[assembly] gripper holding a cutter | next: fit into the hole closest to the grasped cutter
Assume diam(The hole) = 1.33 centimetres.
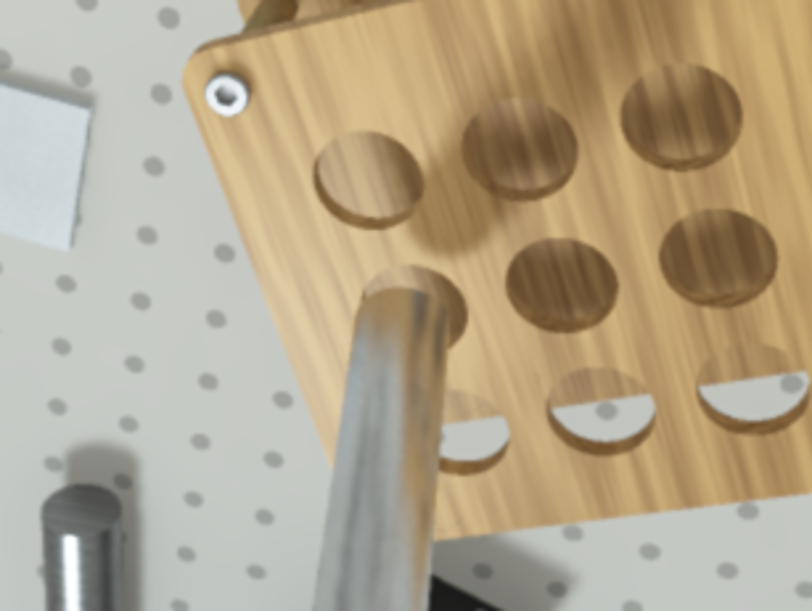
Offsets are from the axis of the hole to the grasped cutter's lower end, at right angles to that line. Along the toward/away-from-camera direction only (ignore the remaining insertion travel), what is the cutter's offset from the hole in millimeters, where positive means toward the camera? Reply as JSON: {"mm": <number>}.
{"mm": 5.6}
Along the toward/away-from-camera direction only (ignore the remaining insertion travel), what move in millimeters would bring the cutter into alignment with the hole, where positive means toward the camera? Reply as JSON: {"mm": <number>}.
{"mm": -5.6}
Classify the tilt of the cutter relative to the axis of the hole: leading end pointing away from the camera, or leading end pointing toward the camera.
Toward
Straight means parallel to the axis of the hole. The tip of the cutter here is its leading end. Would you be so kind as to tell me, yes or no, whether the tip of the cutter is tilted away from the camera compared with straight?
No
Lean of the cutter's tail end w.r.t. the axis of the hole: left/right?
Right
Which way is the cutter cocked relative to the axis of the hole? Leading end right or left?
Left
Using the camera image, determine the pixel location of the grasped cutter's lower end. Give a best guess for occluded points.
[403, 315]
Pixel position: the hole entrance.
[413, 311]
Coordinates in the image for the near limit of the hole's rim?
[426, 267]
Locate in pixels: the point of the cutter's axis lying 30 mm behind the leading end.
[379, 522]
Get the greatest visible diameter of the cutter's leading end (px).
76 px
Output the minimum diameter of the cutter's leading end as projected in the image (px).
55 px
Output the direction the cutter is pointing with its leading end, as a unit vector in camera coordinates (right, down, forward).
[0.12, -0.61, 0.78]
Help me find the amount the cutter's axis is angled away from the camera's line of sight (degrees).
44 degrees
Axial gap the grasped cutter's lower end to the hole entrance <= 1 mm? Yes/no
No
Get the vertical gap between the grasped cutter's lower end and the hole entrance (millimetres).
9.8 mm
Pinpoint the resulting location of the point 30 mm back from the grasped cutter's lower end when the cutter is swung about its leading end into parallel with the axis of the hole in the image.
[355, 480]
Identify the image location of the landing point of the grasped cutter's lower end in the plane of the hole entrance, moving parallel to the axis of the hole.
[416, 271]
